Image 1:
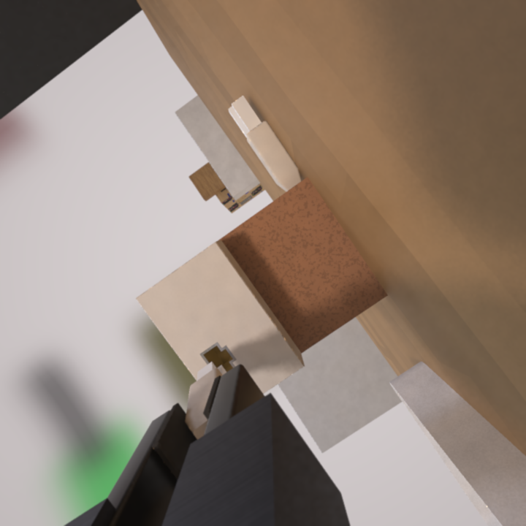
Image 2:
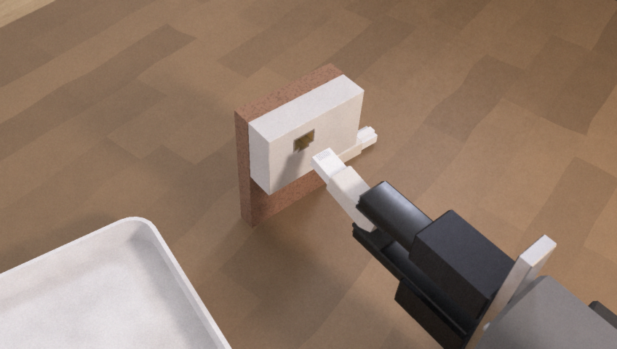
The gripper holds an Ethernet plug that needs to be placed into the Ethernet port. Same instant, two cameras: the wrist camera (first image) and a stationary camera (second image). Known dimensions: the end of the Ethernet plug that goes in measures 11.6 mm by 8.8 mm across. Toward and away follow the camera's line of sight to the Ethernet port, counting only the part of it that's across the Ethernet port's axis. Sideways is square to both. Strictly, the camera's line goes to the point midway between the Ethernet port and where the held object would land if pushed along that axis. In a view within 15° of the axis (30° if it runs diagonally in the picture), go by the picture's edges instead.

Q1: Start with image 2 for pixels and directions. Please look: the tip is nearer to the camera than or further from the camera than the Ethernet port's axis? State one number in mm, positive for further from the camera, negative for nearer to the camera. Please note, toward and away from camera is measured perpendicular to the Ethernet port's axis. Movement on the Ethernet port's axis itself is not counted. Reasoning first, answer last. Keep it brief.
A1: Image 2: tip at (319, 155), Ethernet port at (303, 140)
Image 1: tip at (213, 378), Ethernet port at (218, 361)
Let g be the gap along the axis, d the offset away from image 2's camera, and s the offset downward in image 2
s ≈ 0.5 mm
In image 2 it looks 11.1 mm out along the axis: 0.85 g + 0.52 d = 11.1
In image 1 it looks 6.6 mm out along the axis: 0.38 g - 0.92 d + 0.03 s = 6.6
Solving: g = 13.9 mm, d = -1.4 mm
Answer: -1.4
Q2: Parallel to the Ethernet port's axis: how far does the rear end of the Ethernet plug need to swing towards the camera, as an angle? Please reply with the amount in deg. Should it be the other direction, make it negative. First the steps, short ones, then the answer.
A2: Tip at (319, 155)
20 mm back along its center line: (344, 183)
If it were straight, that would be at (345, 179)
The difference has a component of 2.7 px further from the camera
At about 0.87 px/mm, that's 2.7 / 0.87 = 3.1 mm
Its rear end leans asin(3.1 / 20) = 9° that way, so its tip points nearer to the camera
Answer: +9
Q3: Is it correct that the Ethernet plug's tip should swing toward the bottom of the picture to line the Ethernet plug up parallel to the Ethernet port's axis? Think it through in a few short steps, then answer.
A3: Tip at (319, 155)
20 mm back along its center line: (344, 183)
If it were straight, that would be at (345, 179)
The difference has a component of 4.5 px toward the bottom of the picture
At about 2.0 px/mm, that's 4.5 / 2.0 = 2.2 mm
Its rear end leans asin(2.2 / 20) = 6° that way, so its tip points toward the top of the picture
Answer: yes
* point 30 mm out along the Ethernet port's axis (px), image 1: (206, 394)
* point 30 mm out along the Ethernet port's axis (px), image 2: (341, 174)
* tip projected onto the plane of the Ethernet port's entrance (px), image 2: (302, 140)
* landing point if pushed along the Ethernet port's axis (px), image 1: (218, 364)
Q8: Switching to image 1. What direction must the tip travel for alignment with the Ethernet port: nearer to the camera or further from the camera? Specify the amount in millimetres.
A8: 1.4 mm nearer
